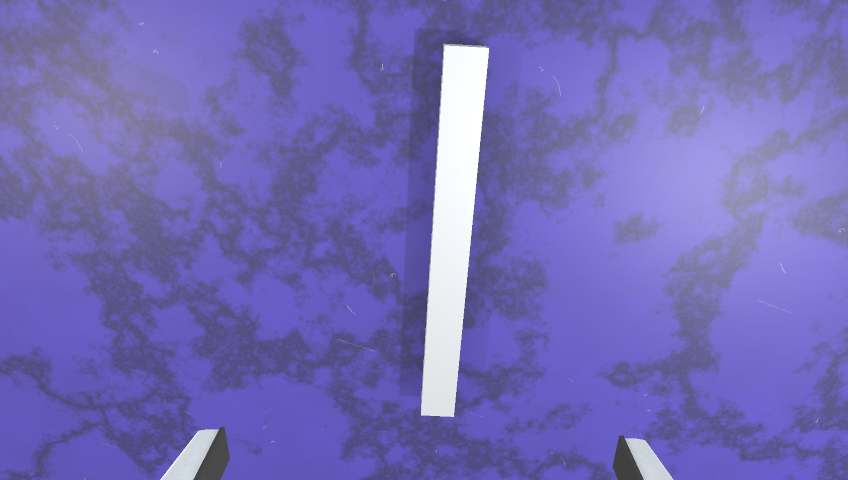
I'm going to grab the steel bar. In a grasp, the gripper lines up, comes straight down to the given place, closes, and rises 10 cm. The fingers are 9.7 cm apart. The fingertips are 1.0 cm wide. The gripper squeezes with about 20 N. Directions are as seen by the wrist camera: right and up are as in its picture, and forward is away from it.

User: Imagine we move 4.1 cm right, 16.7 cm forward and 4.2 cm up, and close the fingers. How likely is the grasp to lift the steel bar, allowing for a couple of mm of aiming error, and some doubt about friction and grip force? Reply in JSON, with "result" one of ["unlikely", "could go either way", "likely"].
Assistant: {"result": "likely"}
